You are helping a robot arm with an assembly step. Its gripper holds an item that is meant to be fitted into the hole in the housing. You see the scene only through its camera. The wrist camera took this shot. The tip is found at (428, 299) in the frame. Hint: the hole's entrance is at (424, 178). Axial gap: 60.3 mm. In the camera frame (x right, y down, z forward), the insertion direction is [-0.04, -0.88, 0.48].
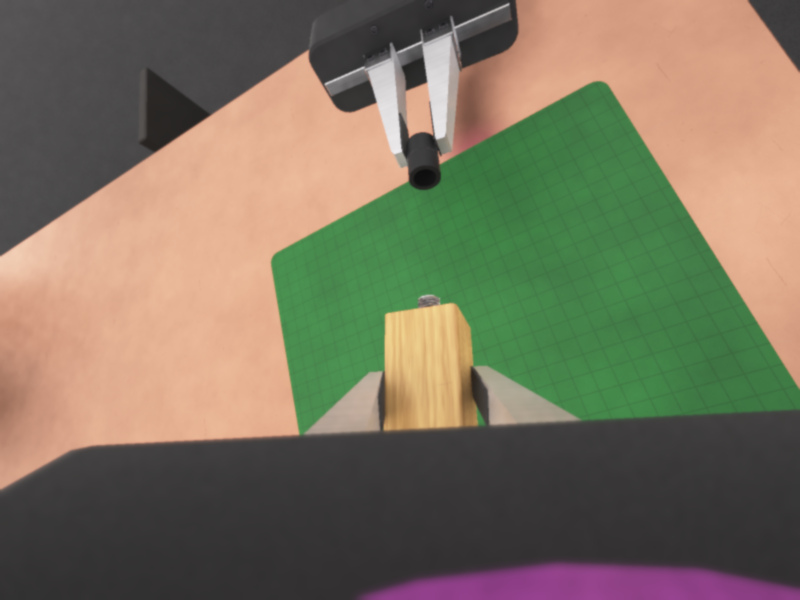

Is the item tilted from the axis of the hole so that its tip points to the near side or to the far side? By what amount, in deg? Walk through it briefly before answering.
Tip at (428, 299)
50 mm back along its center line: (432, 417)
If it were straight, that would be at (439, 416)
The difference has a component of 1.0 px to the far side
At about 0.53 px/mm, that's 1.0 / 0.53 = 1.9 mm
Its rear end leans asin(1.9 / 50) = 2° that way, so its tip points to the near side
Answer: 2° to the near side
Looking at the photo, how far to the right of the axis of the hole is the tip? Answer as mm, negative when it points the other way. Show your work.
Tip at (428, 299), hole at (424, 178)
Gap along the axis ≈ 60.3 mm
Pushed straight in, it lands at (419, 197)
Its miss has a component of 6.8 px left
Scale that way ≈ 2.0 px/mm
Offset = 6.8 / 2.0 = 3.4 mm
Answer: -3.4
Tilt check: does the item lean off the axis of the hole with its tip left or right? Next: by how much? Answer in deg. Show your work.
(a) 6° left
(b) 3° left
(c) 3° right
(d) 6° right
Tip at (428, 299)
50 mm back along its center line: (432, 417)
If it were straight, that would be at (439, 416)
The difference has a component of 6.5 px left
At about 2.64 px/mm, that's 6.5 / 2.64 = 2.5 mm
Its rear end leans asin(2.5 / 50) = 3° that way, so its tip points right
Answer: c
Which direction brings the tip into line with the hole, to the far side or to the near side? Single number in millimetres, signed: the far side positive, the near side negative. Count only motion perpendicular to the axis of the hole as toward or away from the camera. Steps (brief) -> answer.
Tip at (428, 299), hole at (424, 178)
Gap along the axis ≈ 60.3 mm
Pushed straight in, it lands at (419, 197)
Its miss has a component of 18.5 px to the far side
Scale that way ≈ 1.46 px/mm
Offset = 18.5 / 1.46 = 12.7 mm
Answer: -12.7
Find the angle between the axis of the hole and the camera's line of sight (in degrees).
44
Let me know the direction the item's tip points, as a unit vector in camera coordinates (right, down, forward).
[0.00, -0.90, 0.44]
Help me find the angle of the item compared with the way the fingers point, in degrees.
58
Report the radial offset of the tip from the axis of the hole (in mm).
13.1
